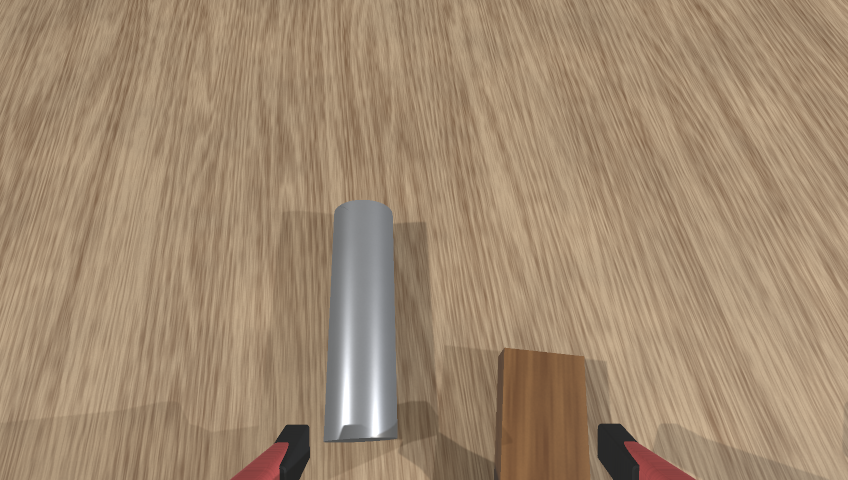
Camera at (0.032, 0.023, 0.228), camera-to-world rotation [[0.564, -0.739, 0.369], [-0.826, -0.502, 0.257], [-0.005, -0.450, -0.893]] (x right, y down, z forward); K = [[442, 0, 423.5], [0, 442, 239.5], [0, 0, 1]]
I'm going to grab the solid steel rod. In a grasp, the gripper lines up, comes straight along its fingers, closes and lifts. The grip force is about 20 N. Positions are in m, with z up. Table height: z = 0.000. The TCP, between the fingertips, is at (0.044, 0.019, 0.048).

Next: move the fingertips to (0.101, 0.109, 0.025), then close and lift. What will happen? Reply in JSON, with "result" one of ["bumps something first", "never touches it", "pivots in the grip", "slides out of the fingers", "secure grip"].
{"result": "slides out of the fingers"}

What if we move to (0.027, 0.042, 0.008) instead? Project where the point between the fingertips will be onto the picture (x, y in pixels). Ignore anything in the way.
(385, 447)

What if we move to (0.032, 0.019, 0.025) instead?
(433, 471)

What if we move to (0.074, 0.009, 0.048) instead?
(517, 388)

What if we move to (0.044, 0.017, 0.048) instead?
(457, 444)
